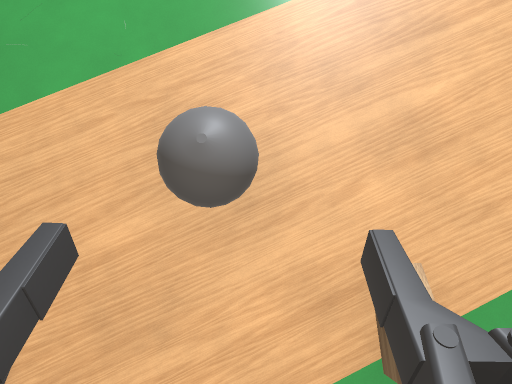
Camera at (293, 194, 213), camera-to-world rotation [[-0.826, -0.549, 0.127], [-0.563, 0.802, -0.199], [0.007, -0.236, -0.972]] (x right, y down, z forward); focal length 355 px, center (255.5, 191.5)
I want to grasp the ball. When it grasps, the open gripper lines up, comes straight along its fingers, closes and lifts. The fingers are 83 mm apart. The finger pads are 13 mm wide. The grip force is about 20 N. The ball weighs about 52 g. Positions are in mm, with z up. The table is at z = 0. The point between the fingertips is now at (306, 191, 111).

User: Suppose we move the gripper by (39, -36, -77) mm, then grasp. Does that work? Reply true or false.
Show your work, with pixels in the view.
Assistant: Open fingertips: (134, 157) and (290, 160)
Their height above the table: 34 mm
Way in: clear.
The fingers overlap it by 21 mm from their tips.
Width at the pads: 52 mm
Once gripped, the pads press on it about 20° from head-on.
Weight: about 52 g
Center of mass: (208, 157)
The pads can hold that.
Answer: true

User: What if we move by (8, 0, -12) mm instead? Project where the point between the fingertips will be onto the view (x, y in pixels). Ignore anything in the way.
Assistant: (202, 232)

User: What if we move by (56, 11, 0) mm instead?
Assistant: (45, 167)
